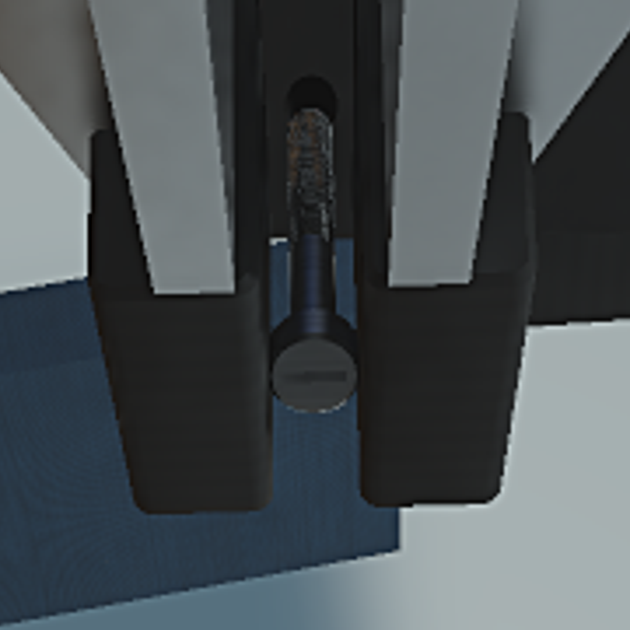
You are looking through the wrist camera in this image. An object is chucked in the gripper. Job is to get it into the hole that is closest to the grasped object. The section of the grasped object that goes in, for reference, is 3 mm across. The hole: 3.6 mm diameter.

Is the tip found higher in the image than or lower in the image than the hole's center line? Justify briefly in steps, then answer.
Tip at (310, 129), hole at (311, 106)
Gap along the axis ≈ 2.3 mm
Pushed straight in, it lands at (309, 121)
Its miss has a component of 15.9 px toward the bottom of the picture
Scale that way ≈ 16.73 px/mm
Offset = 15.9 / 16.73 = 1.0 mm
So: Lower

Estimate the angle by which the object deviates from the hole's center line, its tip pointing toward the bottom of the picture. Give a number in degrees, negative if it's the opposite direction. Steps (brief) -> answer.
Tip at (310, 129)
20 mm back along its center line: (313, 322)
If it were straight, that would be at (311, 207)
The difference has a component of 120.8 px toward the bottom of the picture
At about 17.99 px/mm, that's 120.8 / 17.99 = 6.7 mm
Its tail end leans asin(6.7 / 20) = 20° that way, so its tip points toward the top of the picture
So: -20
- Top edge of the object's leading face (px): (310, 107)
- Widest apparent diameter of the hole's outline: 61 px
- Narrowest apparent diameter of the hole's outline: 53 px
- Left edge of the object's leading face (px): (287, 129)
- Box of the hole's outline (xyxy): [284, 75, 337, 135]
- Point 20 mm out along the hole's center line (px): (312, 179)
